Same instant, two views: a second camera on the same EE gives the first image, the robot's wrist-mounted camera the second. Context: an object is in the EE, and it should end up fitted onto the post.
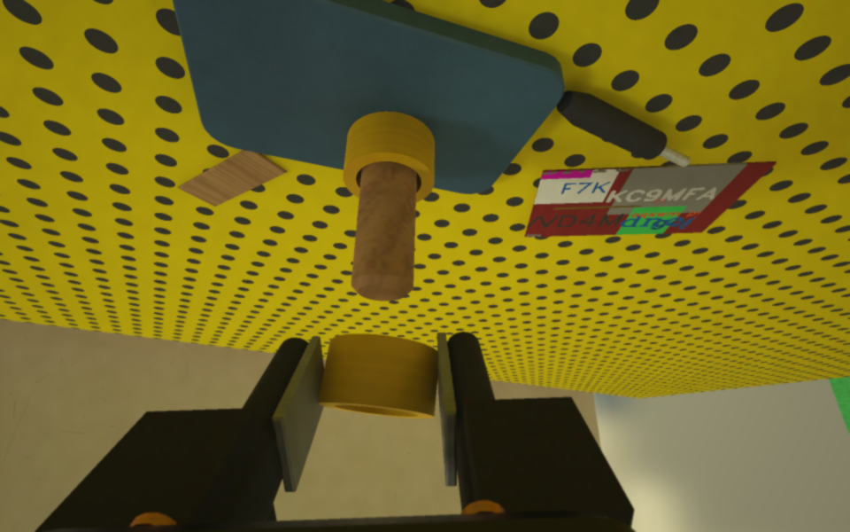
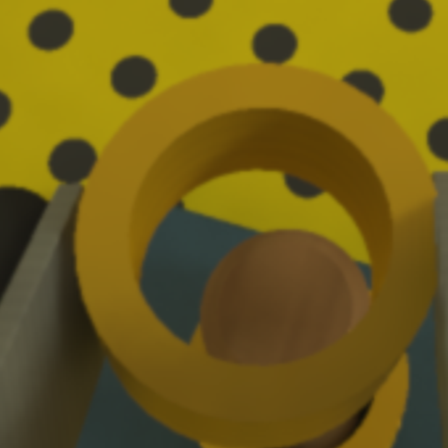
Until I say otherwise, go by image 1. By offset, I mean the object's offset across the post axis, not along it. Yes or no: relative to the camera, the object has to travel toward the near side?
No

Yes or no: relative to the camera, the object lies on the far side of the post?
No

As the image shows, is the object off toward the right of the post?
Yes

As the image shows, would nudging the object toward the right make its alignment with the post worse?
Yes

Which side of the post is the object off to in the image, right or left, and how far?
Right, 2 mm

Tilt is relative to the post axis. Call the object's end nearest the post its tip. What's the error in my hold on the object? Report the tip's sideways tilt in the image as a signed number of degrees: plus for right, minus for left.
5°

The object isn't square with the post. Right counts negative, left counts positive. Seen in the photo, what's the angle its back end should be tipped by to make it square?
-5°
